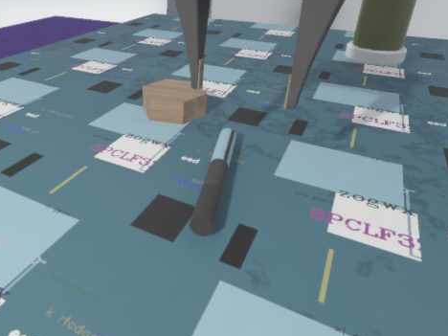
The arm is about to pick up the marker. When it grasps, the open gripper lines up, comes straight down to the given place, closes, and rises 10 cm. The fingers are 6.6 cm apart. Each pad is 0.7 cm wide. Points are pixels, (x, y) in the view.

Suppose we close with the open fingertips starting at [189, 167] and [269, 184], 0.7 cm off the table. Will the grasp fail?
No
